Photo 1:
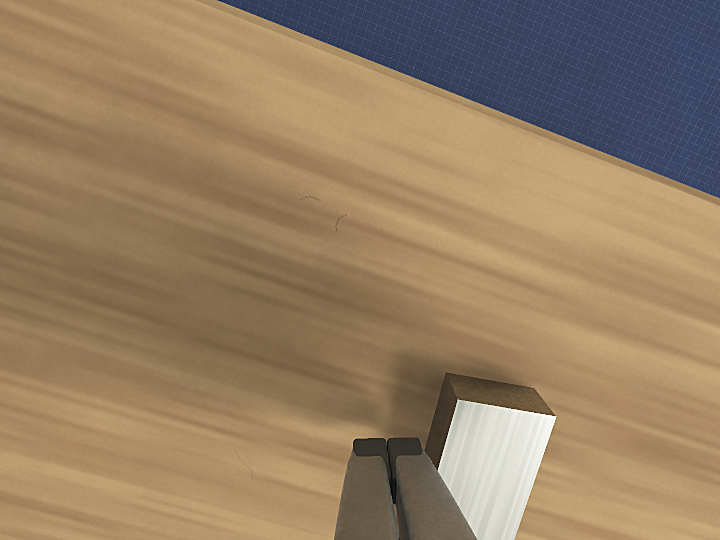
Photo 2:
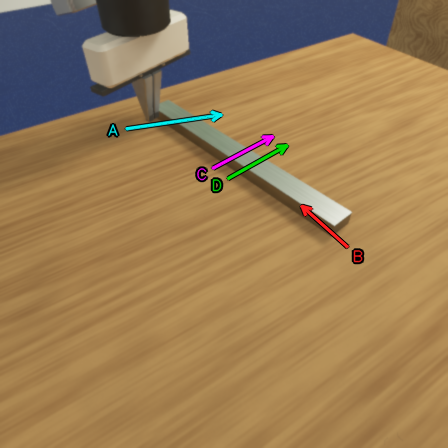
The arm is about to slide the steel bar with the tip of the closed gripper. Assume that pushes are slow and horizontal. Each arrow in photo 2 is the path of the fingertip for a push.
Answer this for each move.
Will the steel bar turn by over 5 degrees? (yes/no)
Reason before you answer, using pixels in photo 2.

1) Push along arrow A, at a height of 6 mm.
Center of mass: (234, 155)
Path: (126, 128) to (220, 114)
Looking along the push, its line passes 89 mm left of the center of mass.
Pushing on the left turns it clockwise.
Answer: yes
